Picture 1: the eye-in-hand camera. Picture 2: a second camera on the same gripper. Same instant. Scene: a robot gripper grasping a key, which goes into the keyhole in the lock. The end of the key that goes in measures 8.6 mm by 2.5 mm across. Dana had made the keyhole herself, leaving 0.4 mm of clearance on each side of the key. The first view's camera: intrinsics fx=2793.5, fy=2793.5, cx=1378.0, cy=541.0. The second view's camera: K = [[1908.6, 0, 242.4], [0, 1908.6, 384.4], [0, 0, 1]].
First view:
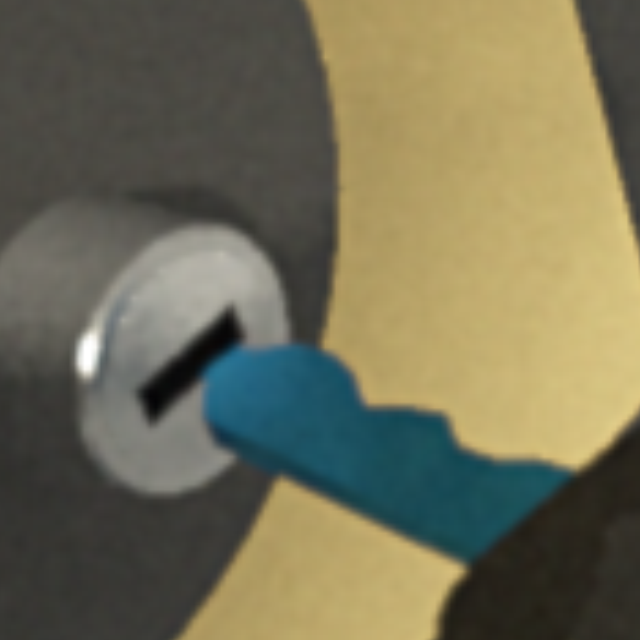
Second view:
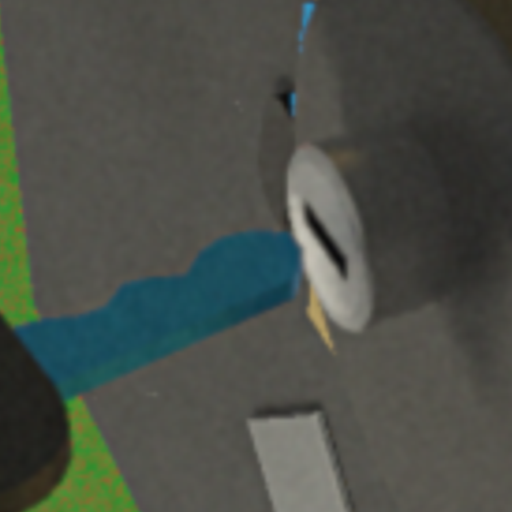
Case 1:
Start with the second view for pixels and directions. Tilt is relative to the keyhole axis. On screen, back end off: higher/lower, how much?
Lower, 6°
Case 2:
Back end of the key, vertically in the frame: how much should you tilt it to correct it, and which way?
6°, up
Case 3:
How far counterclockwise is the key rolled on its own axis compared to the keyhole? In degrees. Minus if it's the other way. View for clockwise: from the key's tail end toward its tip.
0
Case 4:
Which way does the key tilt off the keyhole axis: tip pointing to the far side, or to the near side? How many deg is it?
5° to the far side
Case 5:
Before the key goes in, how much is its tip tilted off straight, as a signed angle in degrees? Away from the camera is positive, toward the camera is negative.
+5°
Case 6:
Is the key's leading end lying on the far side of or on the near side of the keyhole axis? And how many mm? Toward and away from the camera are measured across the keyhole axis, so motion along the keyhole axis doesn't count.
0 mm
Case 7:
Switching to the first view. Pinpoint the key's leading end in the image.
(227, 374)
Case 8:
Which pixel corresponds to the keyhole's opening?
(191, 364)
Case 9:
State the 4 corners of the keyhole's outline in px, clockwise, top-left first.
(132, 391), (232, 299), (247, 338), (149, 429)
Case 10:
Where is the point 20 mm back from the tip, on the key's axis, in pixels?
(458, 484)
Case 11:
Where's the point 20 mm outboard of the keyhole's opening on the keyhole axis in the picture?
(452, 448)
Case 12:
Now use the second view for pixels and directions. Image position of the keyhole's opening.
(325, 239)
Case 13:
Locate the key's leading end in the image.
(296, 249)
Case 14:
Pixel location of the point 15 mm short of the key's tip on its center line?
(153, 312)
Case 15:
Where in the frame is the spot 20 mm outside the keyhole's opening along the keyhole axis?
(120, 301)
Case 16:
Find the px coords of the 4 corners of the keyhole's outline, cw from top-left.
(304, 195), (347, 257), (346, 284), (303, 222)
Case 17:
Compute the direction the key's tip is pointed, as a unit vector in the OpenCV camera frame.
[0.85, -0.39, 0.34]
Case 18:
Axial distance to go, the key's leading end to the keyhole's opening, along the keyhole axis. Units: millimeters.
3 mm
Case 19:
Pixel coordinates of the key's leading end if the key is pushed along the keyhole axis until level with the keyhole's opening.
(325, 240)
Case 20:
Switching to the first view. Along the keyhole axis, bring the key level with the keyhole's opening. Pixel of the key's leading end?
(190, 363)
